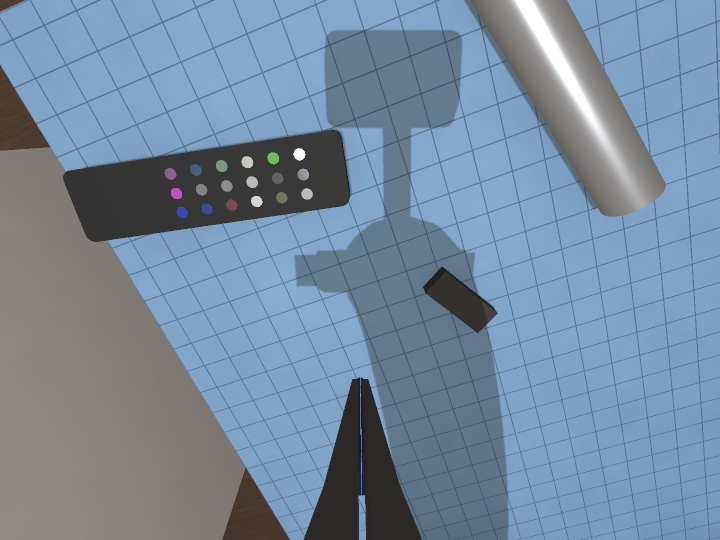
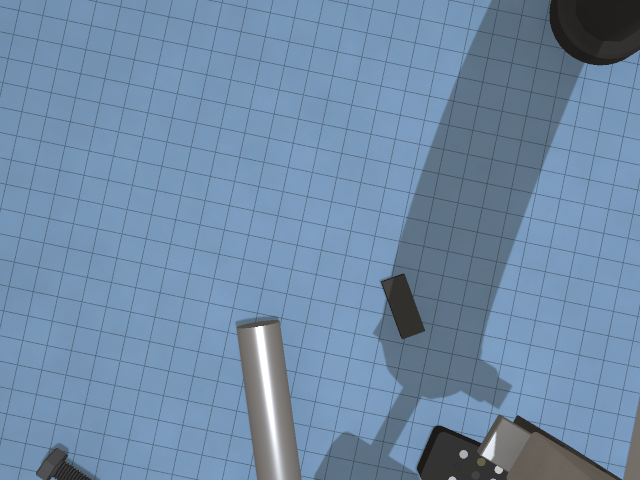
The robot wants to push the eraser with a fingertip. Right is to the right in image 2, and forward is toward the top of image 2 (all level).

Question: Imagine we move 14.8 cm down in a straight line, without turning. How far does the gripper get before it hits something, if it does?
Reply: About 14.4 cm
